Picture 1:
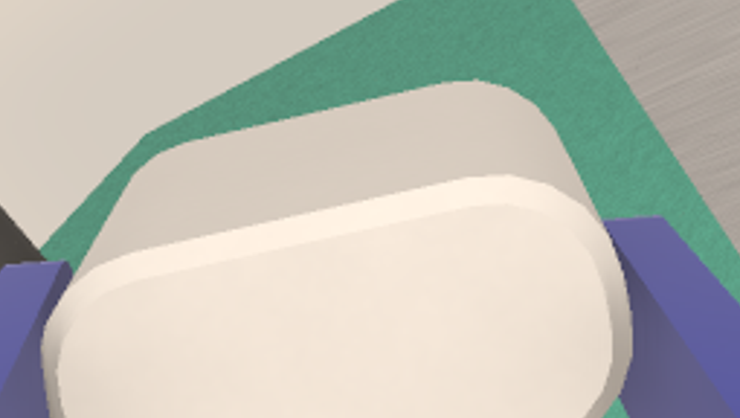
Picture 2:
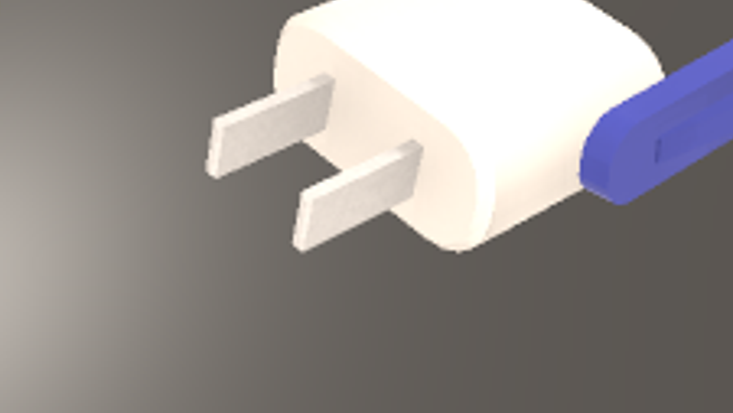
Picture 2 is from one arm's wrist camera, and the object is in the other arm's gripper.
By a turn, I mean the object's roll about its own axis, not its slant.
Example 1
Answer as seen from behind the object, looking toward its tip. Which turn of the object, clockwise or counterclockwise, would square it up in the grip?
Clockwise
